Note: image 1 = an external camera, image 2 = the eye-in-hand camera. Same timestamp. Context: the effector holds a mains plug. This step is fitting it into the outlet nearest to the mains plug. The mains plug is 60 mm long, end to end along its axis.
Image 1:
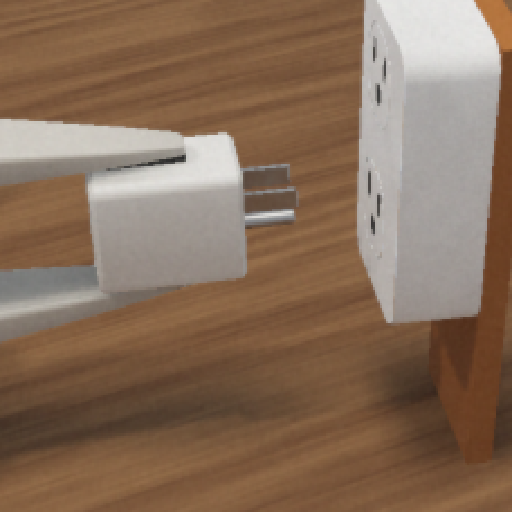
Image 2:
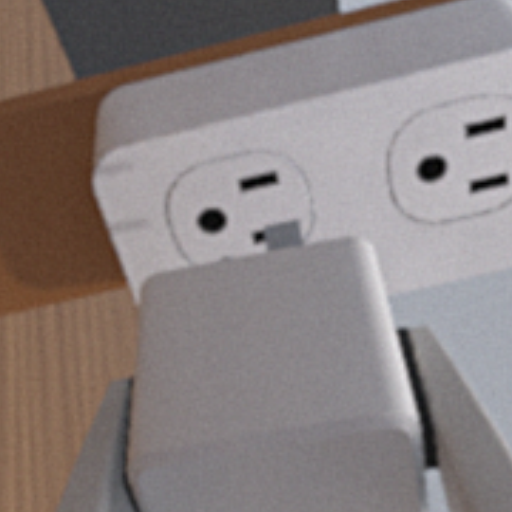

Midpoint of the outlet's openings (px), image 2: [240, 214]
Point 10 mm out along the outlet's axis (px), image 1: [340, 211]
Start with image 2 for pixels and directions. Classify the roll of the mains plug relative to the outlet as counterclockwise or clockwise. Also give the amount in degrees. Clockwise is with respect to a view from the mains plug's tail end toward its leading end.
1 deg clockwise
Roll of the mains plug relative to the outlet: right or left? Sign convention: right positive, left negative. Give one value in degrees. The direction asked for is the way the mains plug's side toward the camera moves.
1
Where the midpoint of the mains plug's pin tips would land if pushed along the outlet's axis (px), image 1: [370, 192]
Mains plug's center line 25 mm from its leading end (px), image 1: [210, 208]
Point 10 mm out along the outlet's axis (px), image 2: [244, 241]
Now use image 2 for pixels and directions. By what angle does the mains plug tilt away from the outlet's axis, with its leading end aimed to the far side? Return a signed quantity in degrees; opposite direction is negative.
1
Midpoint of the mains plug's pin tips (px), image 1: [293, 199]
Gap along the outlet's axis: 23.6 mm
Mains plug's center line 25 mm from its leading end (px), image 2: [268, 345]
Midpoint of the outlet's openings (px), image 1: [373, 208]
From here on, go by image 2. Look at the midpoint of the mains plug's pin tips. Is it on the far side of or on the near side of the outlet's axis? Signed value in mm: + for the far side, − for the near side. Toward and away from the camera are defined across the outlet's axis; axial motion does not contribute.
-4.5
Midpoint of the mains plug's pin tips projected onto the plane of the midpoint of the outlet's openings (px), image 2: [249, 193]
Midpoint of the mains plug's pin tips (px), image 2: [260, 259]
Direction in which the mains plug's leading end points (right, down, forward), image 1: [0.98, -0.12, 0.18]
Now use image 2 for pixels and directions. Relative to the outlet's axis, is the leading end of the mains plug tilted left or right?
Right
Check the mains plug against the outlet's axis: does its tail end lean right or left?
Left
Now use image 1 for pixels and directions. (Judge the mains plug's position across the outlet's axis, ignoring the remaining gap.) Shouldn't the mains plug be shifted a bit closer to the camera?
Yes
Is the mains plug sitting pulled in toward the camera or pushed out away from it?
Pushed out away from the camera, 2.0 mm.
